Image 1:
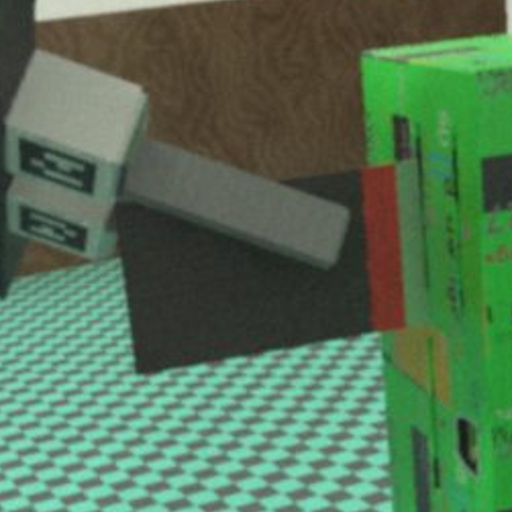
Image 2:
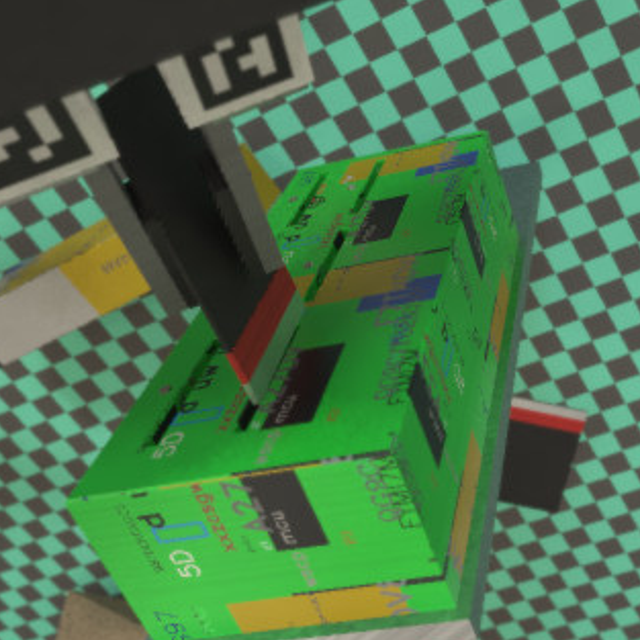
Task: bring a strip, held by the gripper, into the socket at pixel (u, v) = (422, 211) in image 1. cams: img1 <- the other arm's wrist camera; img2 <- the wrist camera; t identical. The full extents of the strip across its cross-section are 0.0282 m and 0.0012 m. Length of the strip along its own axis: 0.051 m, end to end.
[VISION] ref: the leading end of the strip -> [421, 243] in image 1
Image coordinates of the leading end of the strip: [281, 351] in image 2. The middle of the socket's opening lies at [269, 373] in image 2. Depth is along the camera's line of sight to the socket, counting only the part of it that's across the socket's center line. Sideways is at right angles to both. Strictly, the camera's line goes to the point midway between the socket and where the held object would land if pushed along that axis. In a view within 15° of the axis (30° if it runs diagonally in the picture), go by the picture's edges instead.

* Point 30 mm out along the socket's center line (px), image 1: [249, 237]
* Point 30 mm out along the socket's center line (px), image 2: [194, 214]
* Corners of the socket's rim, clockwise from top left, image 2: [289, 324], [300, 322], [244, 430], [232, 432]
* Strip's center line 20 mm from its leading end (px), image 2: [229, 252]
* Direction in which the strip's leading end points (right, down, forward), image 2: [0.29, 0.84, 0.45]
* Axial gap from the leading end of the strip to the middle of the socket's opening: 0.2 mm
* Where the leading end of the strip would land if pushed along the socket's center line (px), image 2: [282, 352]
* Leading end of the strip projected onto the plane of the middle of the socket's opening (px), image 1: [422, 243]
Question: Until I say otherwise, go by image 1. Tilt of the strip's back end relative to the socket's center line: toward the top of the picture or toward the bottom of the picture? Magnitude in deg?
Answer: 0.4° down
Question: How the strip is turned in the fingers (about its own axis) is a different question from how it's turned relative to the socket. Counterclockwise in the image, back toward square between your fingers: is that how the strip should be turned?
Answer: Yes
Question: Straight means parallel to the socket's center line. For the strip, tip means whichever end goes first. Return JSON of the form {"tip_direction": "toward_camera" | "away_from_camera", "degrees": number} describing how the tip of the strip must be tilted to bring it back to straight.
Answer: {"tip_direction": "toward_camera", "degrees": 3.0}
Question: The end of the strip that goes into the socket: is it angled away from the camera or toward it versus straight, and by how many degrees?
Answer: Away from the camera, 3.0°
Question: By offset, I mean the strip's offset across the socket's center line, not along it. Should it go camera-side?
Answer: Yes.
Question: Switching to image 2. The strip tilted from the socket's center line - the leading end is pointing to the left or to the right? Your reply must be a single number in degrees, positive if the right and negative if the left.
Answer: 2.8
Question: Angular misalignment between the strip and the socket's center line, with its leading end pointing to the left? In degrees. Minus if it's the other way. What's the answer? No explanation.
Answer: -2.8
